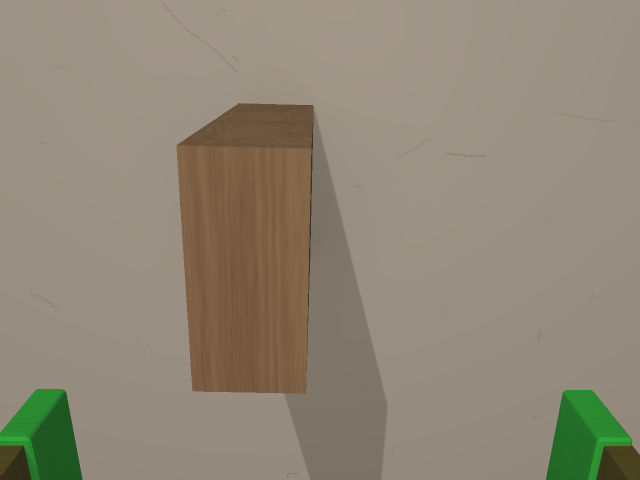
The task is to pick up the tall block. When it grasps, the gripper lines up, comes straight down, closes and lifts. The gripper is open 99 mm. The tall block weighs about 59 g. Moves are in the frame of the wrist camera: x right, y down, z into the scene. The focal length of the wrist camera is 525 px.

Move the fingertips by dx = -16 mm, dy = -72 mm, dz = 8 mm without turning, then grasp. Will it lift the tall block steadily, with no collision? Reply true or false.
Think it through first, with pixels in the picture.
Open fingertips: (20, 101) and (466, 104)
Their height above the table: 52 mm
Way in: clear.
The fingers overlap it by 27 mm from their tips.
Width at the pads: 23 mm
Once gripped, the pads press on it head-on.
Weight: about 59 g
Center of mass: (265, 218), 25 mm horizontally from the middle of where it's gripped
The pads can hold that.
Answer: true

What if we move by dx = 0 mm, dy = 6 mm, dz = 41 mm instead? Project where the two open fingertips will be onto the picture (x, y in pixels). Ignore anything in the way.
(143, 405) and (488, 406)
